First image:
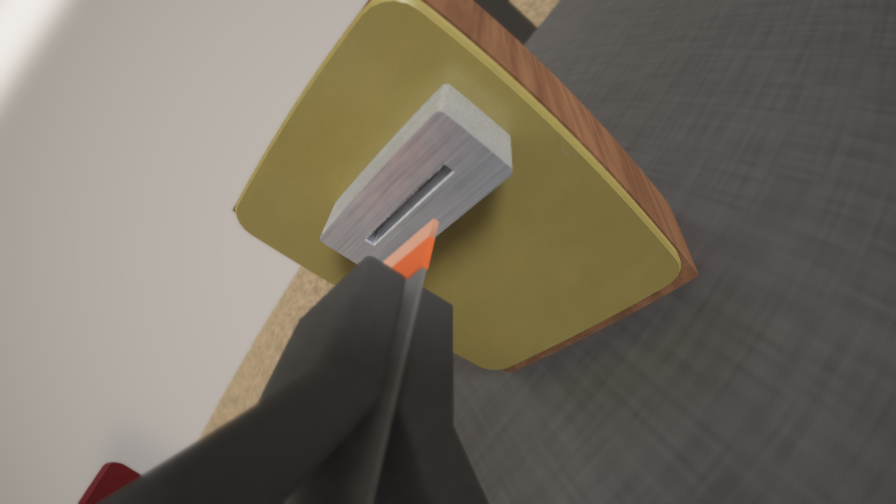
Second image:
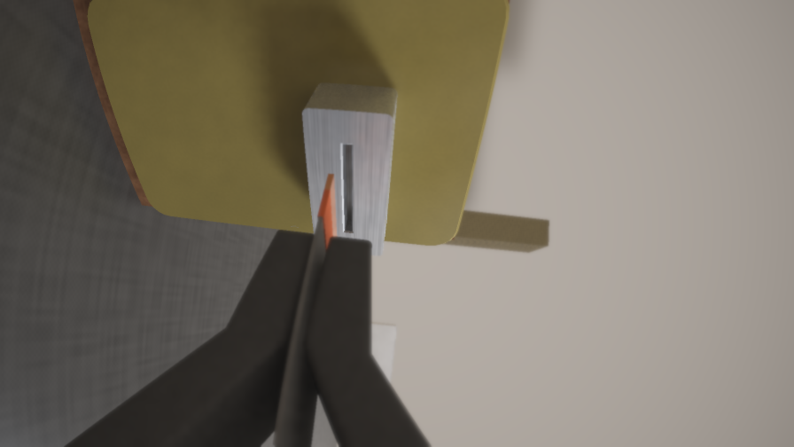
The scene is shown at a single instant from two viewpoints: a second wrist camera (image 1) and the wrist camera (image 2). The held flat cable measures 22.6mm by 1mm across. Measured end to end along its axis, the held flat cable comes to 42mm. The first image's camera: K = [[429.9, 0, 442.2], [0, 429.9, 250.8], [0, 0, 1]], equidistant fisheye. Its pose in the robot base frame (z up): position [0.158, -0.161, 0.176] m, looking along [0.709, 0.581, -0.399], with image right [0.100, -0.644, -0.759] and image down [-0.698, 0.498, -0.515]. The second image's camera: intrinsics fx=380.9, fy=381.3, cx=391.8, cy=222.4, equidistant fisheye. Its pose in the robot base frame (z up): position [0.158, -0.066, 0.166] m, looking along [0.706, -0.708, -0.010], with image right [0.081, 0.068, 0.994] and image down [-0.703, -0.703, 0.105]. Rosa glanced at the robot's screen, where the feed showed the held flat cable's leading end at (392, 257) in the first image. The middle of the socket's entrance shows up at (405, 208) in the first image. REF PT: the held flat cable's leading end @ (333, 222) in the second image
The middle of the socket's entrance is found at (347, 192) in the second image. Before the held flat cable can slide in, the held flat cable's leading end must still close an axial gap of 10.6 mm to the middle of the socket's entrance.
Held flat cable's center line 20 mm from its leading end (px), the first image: (360, 360)
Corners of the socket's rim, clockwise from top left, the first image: (366, 239), (444, 165), (452, 171), (373, 244)
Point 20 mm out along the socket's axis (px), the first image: (383, 295)
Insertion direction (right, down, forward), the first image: [0.10, -0.70, 0.71]
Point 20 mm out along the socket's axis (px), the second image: (328, 269)
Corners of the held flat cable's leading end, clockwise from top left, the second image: (328, 173), (334, 173), (338, 262), (333, 261)
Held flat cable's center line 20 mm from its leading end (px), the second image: (316, 317)
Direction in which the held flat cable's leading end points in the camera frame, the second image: [0.03, -0.71, 0.71]
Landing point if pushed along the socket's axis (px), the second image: (343, 186)
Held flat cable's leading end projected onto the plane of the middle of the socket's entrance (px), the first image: (403, 216)

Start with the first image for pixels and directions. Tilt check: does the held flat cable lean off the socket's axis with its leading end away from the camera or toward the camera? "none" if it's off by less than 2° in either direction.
none

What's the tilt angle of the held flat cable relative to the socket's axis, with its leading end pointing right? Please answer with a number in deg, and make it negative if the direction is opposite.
+3

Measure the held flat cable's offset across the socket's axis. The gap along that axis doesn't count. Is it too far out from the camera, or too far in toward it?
Too far out from the camera, 1.9 mm.

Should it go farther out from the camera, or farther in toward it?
Farther in toward the camera, 1.9 mm.

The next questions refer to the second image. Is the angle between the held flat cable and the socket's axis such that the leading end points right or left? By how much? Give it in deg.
Left, 3°

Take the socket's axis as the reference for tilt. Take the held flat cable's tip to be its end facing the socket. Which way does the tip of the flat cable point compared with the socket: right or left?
Left
